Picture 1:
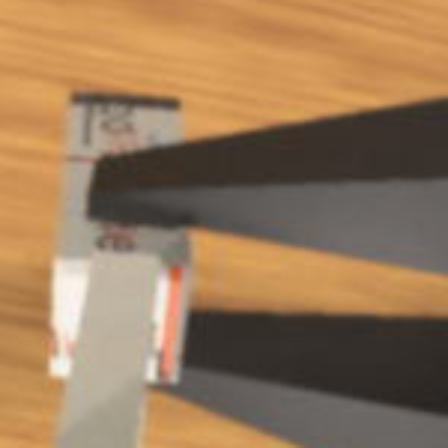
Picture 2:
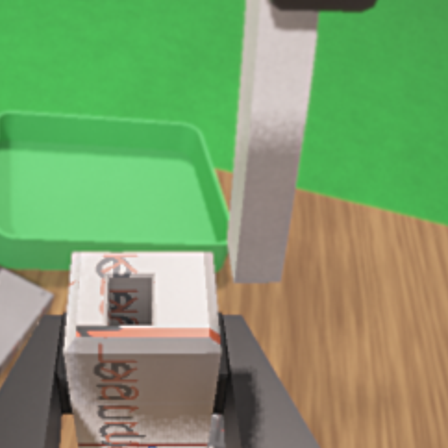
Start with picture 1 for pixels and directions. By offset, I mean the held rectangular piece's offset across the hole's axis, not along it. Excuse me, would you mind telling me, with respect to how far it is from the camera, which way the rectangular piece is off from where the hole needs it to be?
Too near the camera
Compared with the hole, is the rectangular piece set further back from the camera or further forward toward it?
Further forward
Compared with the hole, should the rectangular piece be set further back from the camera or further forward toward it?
Further back
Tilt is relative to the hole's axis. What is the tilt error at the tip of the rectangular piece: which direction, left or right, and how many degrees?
Right, 5°
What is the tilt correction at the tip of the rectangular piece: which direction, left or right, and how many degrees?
Left, 5°
